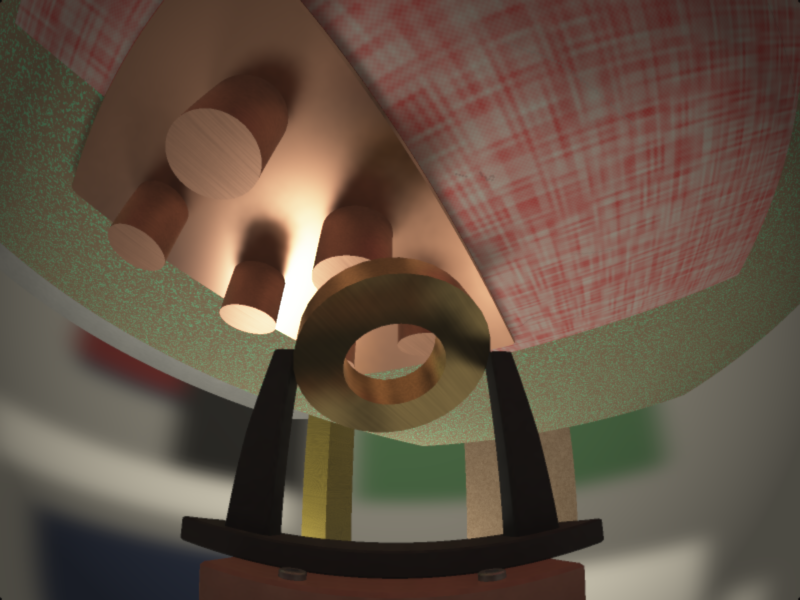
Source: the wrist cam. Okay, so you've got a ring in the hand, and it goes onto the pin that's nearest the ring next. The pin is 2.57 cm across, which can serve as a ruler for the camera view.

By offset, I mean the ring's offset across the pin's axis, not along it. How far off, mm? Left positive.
-13 mm

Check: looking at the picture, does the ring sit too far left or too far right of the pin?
Too far right

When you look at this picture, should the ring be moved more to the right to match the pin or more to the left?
left

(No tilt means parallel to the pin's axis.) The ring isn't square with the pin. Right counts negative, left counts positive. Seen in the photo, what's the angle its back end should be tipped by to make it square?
6°

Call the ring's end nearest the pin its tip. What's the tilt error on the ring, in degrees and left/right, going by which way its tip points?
6° left

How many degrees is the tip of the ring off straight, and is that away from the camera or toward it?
31°, away from the camera

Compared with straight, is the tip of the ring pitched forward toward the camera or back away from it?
The tip is pitched back away from the camera.

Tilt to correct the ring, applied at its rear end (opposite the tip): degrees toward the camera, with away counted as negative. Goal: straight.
-31°
